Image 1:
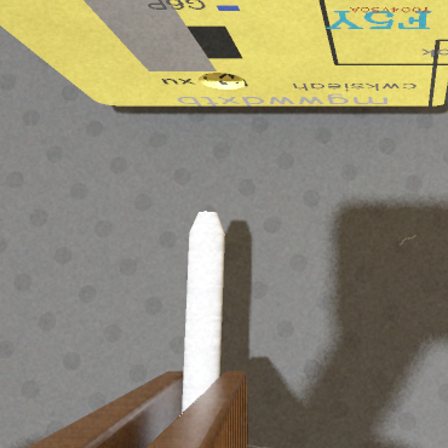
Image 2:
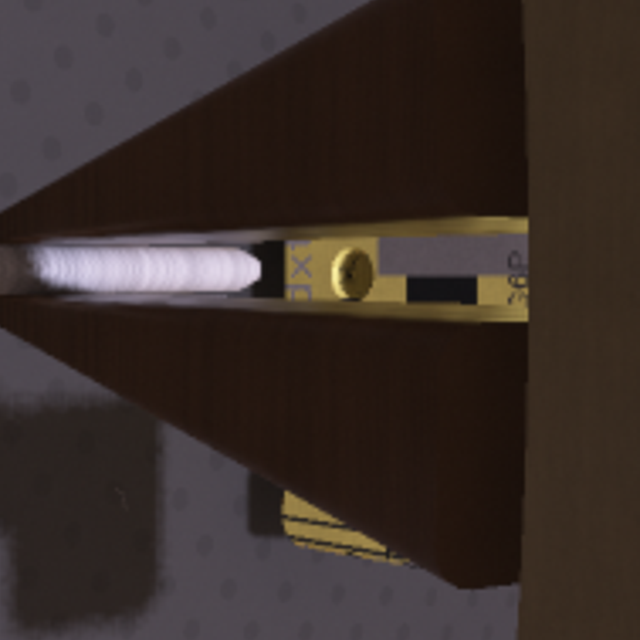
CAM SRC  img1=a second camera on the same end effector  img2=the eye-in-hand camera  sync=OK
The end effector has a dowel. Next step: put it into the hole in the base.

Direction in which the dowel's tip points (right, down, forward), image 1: [0.00, -0.99, 0.14]
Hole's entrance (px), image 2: (352, 274)
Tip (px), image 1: (208, 213)
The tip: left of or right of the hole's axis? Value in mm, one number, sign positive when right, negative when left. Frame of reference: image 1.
-1.6
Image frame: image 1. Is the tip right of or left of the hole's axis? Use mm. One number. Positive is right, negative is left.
-1.6
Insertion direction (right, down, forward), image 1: [0.00, -0.99, 0.15]
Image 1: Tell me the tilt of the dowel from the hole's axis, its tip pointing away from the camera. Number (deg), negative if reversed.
0
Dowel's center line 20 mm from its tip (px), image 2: (146, 269)
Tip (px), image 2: (253, 269)
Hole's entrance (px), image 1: (222, 81)
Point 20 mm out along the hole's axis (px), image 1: (218, 186)
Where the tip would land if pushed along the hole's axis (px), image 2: (369, 269)
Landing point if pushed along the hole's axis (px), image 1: (213, 74)
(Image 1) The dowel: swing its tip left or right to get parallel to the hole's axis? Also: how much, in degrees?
0°
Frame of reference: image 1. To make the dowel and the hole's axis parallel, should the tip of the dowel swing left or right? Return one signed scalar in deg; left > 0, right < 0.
0
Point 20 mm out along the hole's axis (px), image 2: (262, 275)
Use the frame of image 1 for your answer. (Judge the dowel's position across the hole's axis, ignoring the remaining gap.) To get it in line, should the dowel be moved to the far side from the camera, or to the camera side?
To the far side from the camera, 3.2 mm.
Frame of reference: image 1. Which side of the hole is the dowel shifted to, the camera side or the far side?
The camera side, 3.2 mm.
